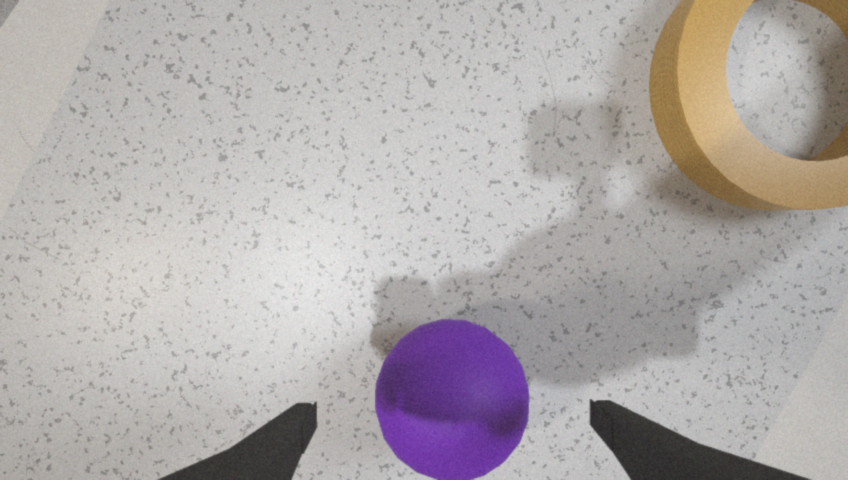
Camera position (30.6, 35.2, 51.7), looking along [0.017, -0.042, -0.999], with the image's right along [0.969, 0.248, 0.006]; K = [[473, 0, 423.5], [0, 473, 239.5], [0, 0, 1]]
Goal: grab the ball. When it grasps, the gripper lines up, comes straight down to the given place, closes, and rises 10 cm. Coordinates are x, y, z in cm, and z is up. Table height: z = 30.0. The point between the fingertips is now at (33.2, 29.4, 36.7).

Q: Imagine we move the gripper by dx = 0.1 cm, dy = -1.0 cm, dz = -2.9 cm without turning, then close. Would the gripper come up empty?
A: No

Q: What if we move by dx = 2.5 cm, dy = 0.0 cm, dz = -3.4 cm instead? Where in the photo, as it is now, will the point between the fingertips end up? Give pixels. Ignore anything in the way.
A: (508, 392)

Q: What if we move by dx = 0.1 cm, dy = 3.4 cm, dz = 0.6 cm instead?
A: (484, 315)

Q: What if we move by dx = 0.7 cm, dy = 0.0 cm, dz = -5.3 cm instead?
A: (460, 366)

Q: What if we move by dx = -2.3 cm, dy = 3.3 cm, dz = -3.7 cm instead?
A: (412, 282)

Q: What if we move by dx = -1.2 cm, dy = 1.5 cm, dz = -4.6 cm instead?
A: (426, 325)

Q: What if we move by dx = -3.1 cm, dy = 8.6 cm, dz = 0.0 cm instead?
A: (426, 129)

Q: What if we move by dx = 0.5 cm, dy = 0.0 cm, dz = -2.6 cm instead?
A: (461, 388)

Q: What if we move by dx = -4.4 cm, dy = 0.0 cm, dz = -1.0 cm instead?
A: (326, 369)
